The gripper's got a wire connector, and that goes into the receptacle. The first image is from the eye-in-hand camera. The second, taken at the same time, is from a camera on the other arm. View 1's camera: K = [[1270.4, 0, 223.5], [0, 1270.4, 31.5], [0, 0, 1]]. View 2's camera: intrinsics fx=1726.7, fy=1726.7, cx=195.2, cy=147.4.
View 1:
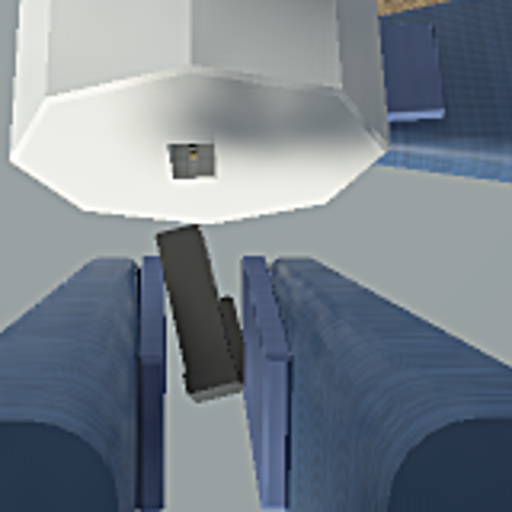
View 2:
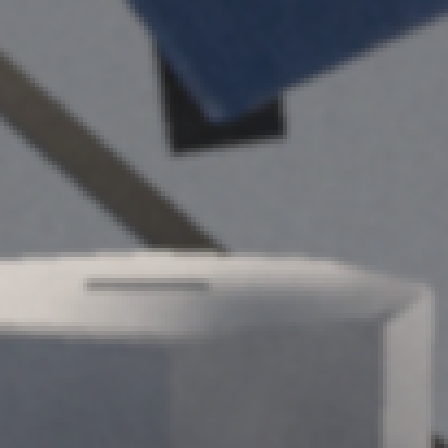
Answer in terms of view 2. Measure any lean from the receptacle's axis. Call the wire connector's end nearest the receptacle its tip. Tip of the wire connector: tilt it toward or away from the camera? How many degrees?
Toward, 13°
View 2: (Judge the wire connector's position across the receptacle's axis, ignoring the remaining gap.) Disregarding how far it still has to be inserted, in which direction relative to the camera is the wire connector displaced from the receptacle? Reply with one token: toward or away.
away
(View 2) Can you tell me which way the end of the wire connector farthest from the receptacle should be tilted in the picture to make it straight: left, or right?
Right
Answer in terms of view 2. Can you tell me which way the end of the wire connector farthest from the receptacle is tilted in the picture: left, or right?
Left
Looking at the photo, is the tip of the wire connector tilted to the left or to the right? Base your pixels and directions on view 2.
To the right.
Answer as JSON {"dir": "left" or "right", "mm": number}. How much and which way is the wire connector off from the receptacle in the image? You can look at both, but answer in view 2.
{"dir": "right", "mm": 5.9}
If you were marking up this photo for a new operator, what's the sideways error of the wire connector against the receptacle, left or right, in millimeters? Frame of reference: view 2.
Right, 5.9 mm
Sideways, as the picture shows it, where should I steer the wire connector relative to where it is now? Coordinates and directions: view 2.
Further left
